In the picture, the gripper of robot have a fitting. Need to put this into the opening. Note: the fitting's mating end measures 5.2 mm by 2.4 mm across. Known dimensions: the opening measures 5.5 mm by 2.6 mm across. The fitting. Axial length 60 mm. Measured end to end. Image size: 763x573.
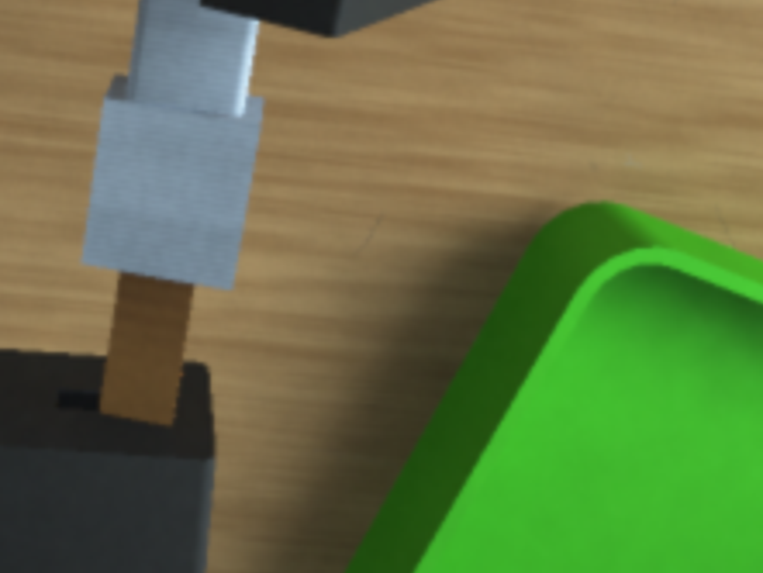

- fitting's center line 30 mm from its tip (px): (199, 9)
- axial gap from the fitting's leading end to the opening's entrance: 0.4 mm
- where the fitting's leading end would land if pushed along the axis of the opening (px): (136, 415)
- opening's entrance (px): (95, 400)
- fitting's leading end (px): (136, 411)
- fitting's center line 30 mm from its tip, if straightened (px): (165, 6)

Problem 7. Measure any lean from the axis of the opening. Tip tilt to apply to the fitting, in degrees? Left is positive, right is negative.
-4°
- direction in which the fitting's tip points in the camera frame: [-0.12, 0.94, 0.32]
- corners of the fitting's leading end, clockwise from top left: (103, 396), (174, 410), (171, 426), (98, 412)
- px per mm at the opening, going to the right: 13.7
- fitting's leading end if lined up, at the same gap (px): (95, 396)
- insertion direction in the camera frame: [-0.04, 0.95, 0.32]

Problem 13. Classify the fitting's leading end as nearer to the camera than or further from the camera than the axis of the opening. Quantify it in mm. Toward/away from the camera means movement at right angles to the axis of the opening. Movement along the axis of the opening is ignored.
nearer, 1.7 mm
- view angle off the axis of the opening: 61 degrees
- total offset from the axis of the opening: 3.5 mm
